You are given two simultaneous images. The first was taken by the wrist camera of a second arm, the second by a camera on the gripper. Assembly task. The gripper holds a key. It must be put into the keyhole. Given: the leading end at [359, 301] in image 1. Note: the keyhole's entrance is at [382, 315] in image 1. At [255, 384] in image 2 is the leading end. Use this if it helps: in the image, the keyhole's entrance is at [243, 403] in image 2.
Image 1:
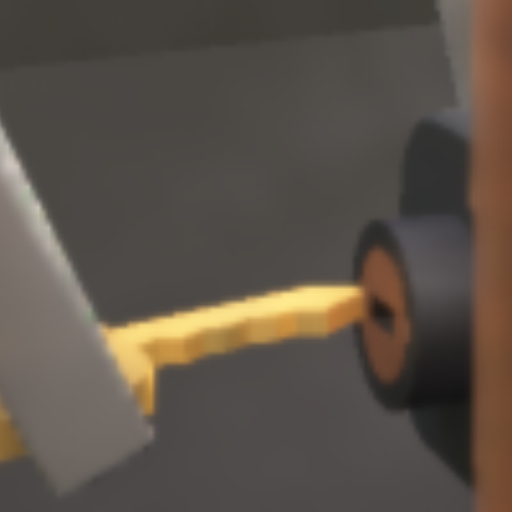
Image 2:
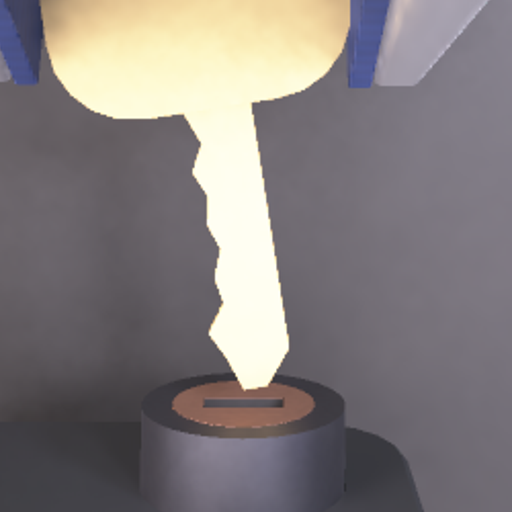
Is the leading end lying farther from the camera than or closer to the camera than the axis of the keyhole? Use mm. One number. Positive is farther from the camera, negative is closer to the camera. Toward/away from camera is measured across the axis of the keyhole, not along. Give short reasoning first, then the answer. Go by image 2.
Image 2: leading end at [255, 384], keyhole at [243, 403]
Image 1: leading end at [359, 301], keyhole at [382, 315]
Let g be the gap along the axis, d the offset away from image 2's camera, and s the offset to the right in image 2
s ≈ 1.1 mm
In image 2 it looks 1.6 mm out along the axis: 0.95 g + 0.31 d = 1.6
In image 1 it looks -1.5 mm across the axis (down is positive): 0.95 d - 0.31 s = -1.5
Solving: g = 2.1 mm, d = -1.2 mm
Answer: -1.2

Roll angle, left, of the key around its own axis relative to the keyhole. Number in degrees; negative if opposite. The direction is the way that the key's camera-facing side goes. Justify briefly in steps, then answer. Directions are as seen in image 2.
Across its leading end, its midline runs from [244, 386] to [267, 382]
Matched to the keyhole, that would run from [244, 386] to [267, 382]
So it's rolled about 0°
Answer: 0

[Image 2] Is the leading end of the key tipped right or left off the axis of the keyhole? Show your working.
Leading end at [255, 384]
30 mm back along its center line: [204, 56]
If it were straight, that would be at [259, 52]
The difference has a component of 55.3 px left
At about 11.01 px/mm, that's 55.3 / 11.01 = 5.0 mm
Its rear end leans asin(5.0 / 30) = 10° that way, so its leading end points right
Answer: right

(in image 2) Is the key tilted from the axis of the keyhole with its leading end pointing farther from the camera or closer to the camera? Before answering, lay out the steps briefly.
If it were straight, the key would be seen about 73° from end-on
It's seen about 77° from end-on
Its rear end leans 77 - 73 = 4° farther from the camera, so its leading end points closer to the camera
Answer: closer
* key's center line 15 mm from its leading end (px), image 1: [220, 332]
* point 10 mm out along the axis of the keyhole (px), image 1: [284, 324]
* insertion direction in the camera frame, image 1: [0.94, -0.04, 0.33]
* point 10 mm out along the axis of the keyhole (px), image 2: [244, 293]
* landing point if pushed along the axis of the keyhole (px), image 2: [255, 407]
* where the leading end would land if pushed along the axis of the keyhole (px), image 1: [379, 299]

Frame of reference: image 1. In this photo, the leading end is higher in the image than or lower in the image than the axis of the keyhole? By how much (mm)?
1.5 mm higher

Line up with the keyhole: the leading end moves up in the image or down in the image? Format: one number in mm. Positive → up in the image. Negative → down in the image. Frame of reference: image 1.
-1.5

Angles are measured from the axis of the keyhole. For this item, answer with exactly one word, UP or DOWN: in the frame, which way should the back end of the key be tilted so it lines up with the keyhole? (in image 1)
UP

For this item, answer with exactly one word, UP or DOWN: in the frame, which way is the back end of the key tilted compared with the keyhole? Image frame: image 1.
DOWN
